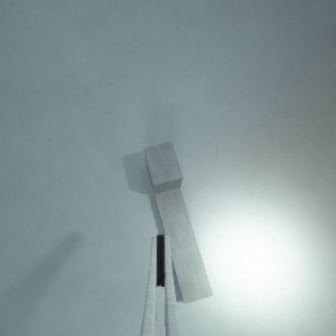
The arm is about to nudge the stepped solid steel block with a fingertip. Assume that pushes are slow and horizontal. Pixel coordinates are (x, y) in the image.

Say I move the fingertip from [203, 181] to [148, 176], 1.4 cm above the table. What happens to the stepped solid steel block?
It slides, and turns counterclockwise by about 25° (seen from above).
